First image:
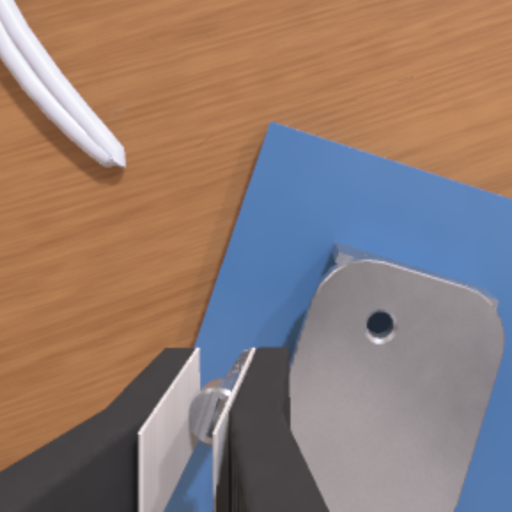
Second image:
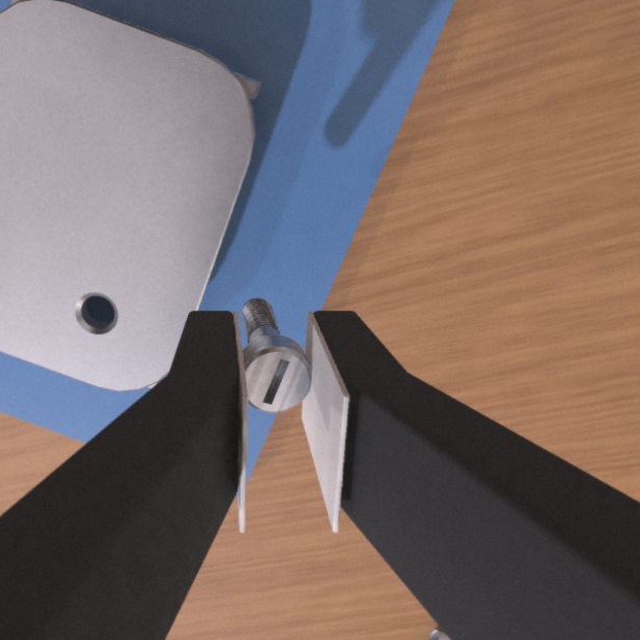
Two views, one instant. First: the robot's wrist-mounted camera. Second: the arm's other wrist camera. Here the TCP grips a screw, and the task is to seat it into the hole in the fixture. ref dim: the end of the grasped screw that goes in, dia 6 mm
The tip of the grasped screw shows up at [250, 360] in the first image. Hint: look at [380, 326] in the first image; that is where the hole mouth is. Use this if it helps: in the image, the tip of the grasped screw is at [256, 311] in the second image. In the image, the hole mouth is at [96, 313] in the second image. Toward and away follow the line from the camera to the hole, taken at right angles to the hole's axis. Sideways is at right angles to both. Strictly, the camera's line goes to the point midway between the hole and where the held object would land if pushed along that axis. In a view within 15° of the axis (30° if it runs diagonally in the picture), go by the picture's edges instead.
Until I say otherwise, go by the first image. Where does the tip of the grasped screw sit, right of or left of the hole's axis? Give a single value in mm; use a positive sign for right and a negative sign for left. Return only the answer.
-34.3
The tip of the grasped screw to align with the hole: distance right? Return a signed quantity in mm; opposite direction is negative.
34.3
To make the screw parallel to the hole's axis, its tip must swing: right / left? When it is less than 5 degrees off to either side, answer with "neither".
left
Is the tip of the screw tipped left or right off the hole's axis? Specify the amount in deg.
right, 9 degrees
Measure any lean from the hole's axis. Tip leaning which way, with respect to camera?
Away from the camera.
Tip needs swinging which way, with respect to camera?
Toward the camera.
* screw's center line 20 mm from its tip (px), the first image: [229, 394]
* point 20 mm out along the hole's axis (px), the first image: [393, 356]
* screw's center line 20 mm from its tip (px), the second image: [268, 353]
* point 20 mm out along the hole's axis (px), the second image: [67, 347]
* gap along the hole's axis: 7.3 mm
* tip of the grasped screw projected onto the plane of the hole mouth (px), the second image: [259, 300]
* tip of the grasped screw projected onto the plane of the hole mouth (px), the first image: [252, 348]
